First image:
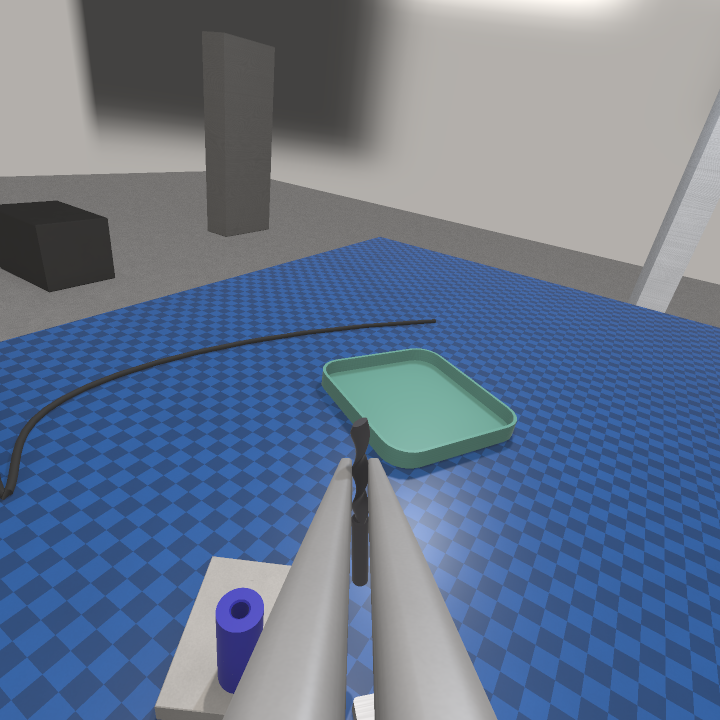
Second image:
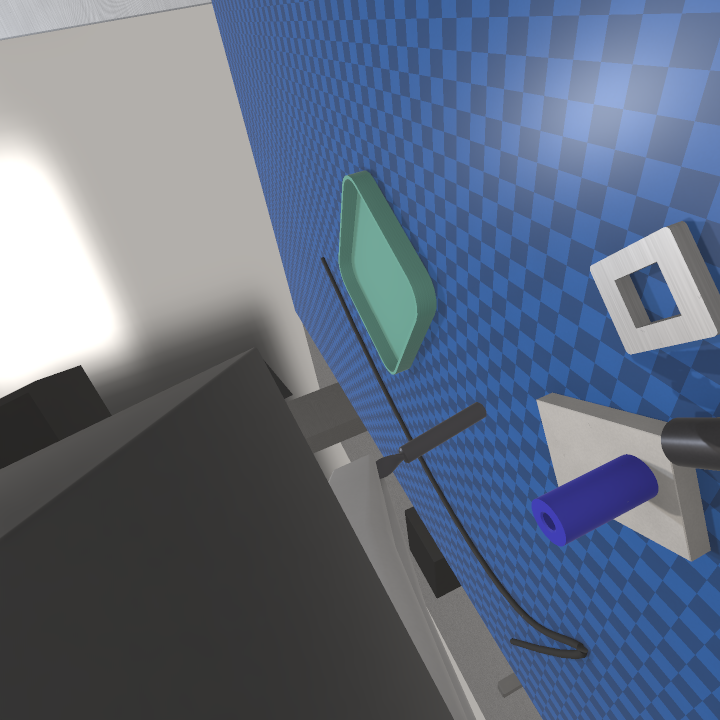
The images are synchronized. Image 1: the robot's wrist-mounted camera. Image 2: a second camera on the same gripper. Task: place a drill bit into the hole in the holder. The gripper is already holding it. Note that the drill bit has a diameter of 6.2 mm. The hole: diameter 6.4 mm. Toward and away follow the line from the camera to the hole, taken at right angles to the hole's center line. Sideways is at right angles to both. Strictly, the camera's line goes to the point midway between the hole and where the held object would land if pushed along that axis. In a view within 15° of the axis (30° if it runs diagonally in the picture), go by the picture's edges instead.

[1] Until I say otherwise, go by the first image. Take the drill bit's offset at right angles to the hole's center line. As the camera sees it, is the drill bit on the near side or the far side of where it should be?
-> the far side
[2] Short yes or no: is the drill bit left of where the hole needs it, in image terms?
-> No
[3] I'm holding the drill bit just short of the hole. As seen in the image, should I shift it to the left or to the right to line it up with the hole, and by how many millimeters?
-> To the left, 43.0 mm
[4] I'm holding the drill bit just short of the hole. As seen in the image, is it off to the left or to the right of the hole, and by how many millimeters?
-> To the right, 43.0 mm
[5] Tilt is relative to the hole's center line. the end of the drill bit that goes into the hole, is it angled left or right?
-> right
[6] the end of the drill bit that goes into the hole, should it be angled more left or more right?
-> left
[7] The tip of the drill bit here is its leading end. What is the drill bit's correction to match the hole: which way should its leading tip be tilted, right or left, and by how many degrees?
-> Left, 7 degrees
